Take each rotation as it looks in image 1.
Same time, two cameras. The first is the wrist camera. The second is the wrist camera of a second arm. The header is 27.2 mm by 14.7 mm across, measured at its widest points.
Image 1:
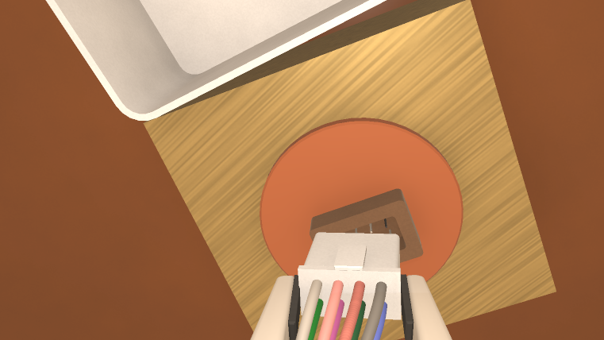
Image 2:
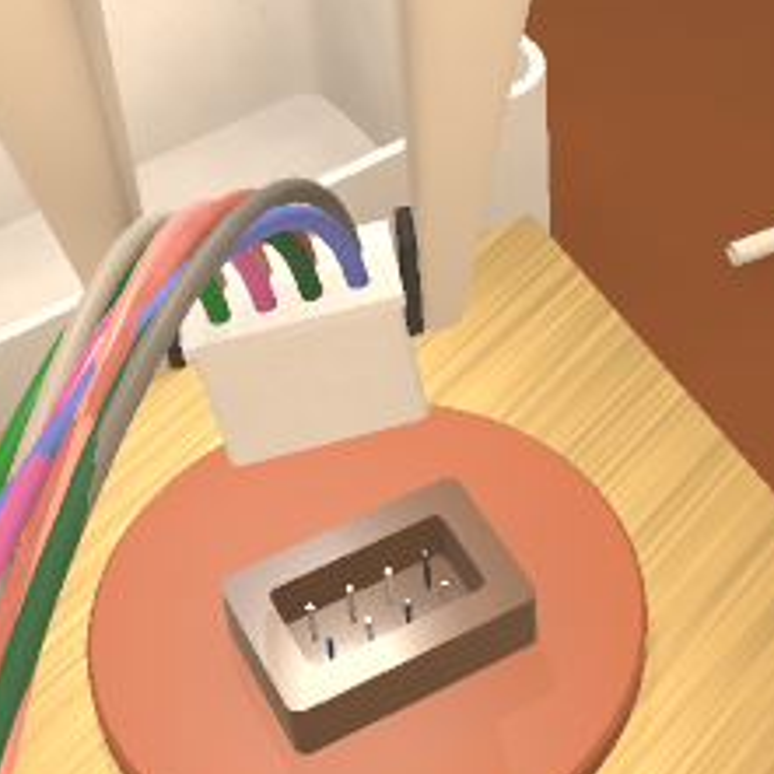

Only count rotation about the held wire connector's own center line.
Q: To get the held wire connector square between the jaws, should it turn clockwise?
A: Yes
